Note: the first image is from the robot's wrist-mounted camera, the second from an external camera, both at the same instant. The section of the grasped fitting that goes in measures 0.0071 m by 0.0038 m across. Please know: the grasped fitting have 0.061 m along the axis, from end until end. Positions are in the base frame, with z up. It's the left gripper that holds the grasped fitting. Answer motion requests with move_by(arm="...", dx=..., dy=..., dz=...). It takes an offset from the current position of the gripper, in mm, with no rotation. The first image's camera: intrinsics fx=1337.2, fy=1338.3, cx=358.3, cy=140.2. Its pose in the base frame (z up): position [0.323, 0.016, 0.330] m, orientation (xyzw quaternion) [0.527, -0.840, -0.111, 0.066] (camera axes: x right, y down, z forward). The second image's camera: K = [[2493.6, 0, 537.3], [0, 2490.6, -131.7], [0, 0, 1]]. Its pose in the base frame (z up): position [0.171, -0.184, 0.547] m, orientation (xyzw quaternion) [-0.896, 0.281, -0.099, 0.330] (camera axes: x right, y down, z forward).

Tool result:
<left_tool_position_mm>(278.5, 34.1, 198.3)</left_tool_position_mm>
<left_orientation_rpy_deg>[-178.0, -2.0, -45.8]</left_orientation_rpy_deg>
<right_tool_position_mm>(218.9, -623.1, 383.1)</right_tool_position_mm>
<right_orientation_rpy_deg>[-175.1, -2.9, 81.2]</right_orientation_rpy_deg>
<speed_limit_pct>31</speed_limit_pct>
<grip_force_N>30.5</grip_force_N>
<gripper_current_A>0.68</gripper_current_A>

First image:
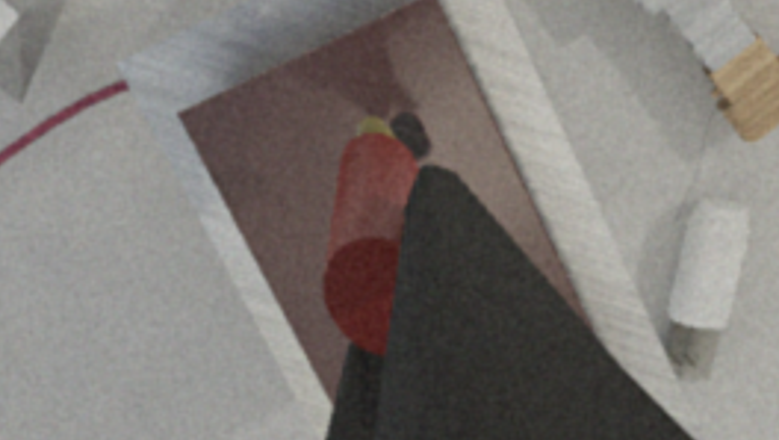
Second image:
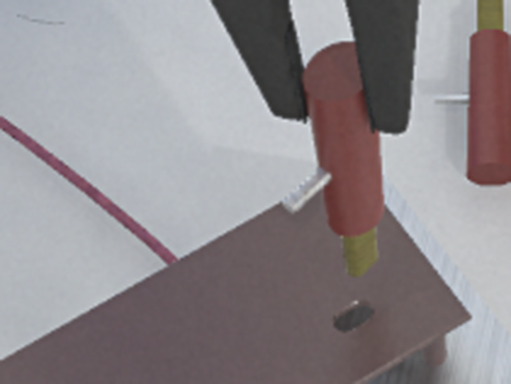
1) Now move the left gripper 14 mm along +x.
move_by(arm="left", dx=14.0, dy=0.0, dz=0.0)
